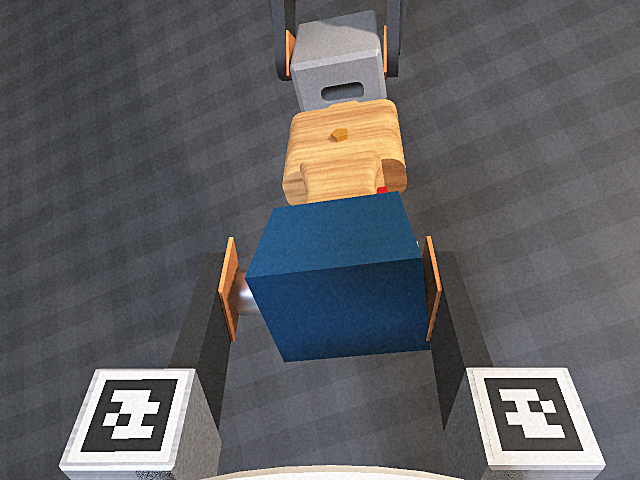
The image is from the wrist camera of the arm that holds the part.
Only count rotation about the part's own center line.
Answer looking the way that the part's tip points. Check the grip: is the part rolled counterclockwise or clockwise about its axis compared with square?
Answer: Counterclockwise
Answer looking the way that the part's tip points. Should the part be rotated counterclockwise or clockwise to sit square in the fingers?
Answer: Clockwise
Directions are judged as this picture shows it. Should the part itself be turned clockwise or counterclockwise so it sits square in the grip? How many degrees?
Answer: 11° clockwise
